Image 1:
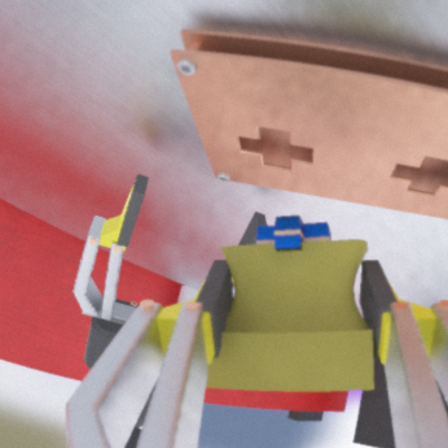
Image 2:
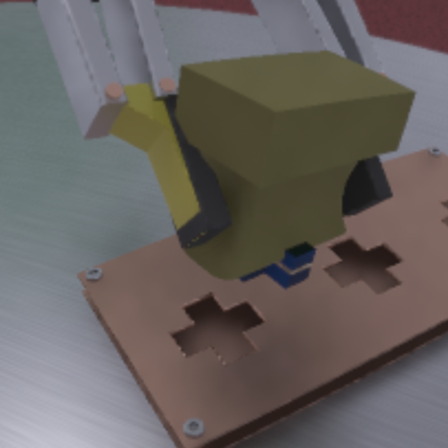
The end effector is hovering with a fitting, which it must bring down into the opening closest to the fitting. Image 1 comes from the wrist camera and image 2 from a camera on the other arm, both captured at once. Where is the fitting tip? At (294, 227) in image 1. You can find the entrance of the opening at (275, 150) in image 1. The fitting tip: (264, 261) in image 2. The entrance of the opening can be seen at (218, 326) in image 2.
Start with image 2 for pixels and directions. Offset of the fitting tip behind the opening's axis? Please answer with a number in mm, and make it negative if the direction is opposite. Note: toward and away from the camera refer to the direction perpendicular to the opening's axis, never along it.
1.7

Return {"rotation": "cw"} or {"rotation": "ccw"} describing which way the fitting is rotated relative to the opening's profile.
{"rotation": "ccw"}

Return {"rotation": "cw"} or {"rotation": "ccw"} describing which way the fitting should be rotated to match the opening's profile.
{"rotation": "cw"}

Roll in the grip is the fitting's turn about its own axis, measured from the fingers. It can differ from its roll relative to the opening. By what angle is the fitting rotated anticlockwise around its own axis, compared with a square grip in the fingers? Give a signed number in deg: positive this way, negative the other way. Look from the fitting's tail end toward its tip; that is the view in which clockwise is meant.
10

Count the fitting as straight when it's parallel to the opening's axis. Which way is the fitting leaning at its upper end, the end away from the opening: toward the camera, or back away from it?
Back away from it

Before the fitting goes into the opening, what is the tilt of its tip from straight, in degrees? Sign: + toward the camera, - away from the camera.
+6°

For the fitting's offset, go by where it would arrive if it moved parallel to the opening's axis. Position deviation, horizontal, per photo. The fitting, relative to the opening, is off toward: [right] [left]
Right

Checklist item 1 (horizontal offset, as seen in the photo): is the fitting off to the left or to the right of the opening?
Right

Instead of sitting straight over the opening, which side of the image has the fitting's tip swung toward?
Left

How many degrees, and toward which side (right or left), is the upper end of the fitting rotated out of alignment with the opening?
9° to the right
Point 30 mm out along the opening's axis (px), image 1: (258, 215)
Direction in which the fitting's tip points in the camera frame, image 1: [0.00, -0.91, 0.42]
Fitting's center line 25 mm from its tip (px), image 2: (280, 195)
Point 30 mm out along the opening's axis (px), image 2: (215, 264)
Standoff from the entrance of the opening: 29.9 mm
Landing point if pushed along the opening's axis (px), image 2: (262, 323)
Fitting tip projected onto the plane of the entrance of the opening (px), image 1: (307, 163)

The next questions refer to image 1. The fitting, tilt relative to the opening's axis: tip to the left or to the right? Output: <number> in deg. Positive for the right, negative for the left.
-11

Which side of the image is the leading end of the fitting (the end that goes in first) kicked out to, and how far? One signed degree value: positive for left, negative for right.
11°

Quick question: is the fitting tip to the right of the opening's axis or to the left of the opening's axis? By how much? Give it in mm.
Right, 15.0 mm

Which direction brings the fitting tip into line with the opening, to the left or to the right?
Left
